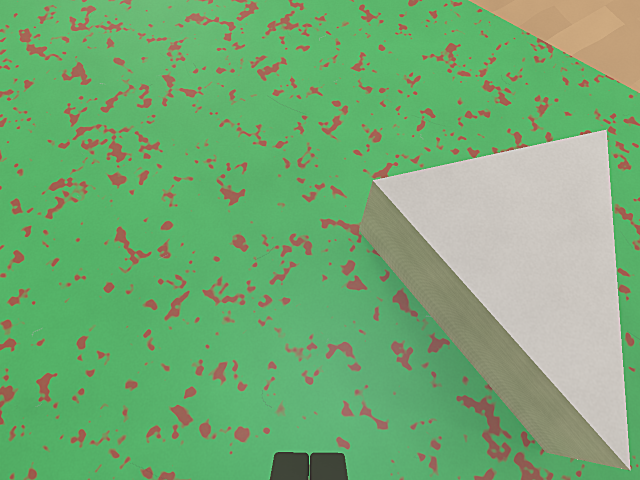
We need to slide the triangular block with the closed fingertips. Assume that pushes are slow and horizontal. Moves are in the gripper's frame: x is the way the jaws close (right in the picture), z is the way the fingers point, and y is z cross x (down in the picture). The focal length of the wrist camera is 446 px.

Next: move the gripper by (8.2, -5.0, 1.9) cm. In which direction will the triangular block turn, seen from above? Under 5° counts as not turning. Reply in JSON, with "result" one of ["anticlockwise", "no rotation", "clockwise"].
{"result": "anticlockwise"}
